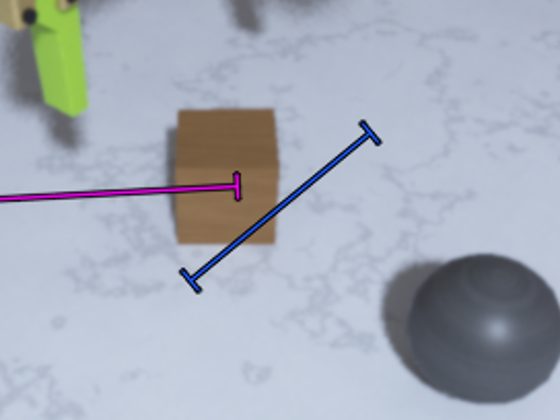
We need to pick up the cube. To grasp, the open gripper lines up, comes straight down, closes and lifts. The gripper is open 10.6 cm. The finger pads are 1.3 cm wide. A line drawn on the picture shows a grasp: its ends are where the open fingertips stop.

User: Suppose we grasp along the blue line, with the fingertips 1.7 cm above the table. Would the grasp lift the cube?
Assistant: No.
